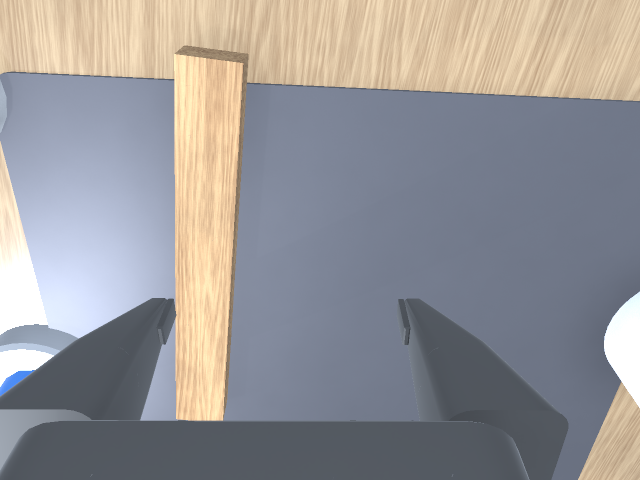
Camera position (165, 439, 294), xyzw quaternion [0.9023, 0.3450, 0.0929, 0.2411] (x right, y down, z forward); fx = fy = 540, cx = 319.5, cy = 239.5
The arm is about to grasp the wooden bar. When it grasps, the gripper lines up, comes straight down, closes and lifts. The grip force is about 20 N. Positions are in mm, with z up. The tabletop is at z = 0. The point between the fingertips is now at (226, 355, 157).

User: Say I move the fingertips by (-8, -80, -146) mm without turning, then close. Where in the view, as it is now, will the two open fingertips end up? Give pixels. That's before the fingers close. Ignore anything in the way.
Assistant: (144, 231) and (261, 231)

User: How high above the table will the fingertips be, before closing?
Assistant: 11 mm

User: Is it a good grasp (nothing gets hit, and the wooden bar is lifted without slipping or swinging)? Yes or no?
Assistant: Yes

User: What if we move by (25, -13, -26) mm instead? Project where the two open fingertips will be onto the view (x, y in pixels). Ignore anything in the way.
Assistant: (226, 322) and (409, 323)

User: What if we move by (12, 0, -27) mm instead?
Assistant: (220, 280) and (411, 280)
